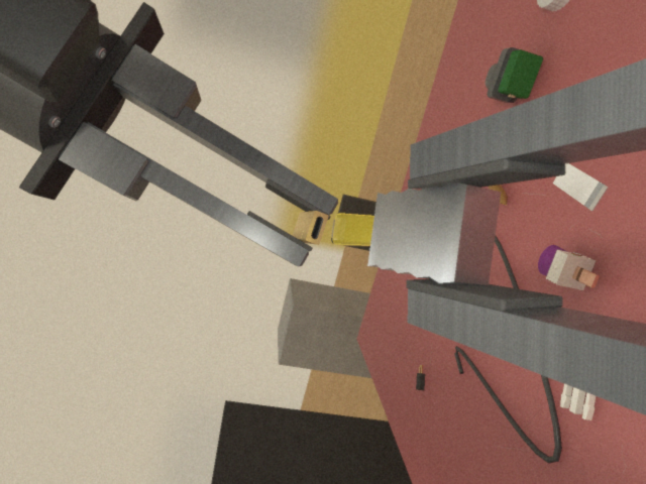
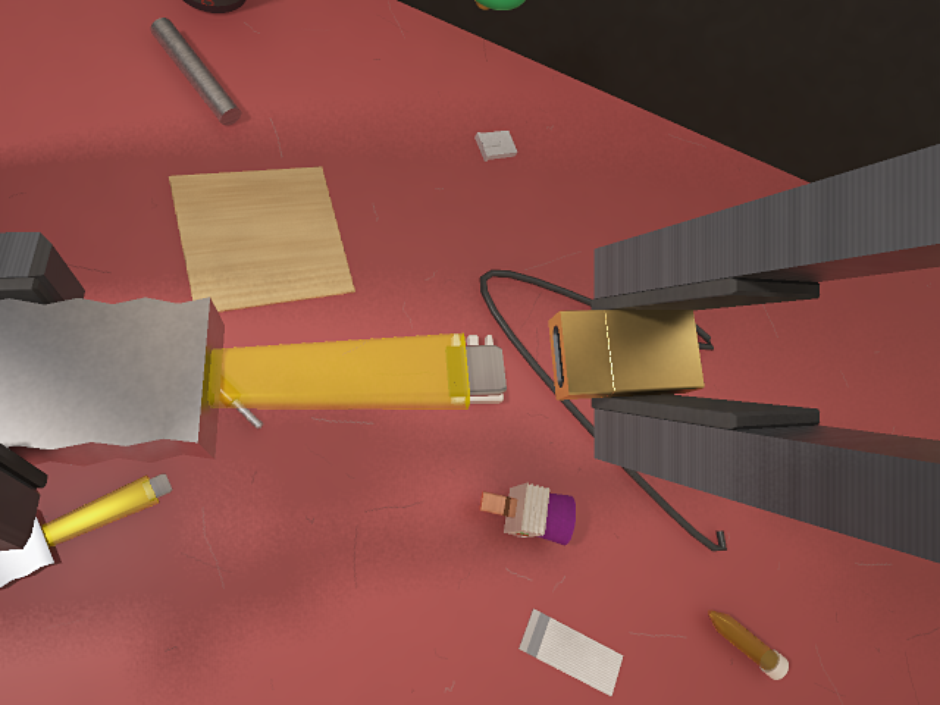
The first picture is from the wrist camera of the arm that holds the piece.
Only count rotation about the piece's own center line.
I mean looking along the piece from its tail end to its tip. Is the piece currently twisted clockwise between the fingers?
yes
